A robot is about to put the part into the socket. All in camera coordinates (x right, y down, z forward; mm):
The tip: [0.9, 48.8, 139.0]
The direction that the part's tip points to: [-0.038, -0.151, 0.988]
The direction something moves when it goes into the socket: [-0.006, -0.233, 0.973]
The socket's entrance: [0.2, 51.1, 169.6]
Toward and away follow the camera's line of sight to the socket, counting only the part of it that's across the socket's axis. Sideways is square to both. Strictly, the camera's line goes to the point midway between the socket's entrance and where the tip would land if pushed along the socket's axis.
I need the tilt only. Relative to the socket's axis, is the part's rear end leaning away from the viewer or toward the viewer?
Toward
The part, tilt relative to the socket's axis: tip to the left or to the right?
Left
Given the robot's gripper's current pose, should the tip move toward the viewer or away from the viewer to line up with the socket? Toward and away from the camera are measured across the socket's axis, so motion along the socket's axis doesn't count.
Away
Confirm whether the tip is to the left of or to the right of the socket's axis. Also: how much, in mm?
Right, 0.7 mm
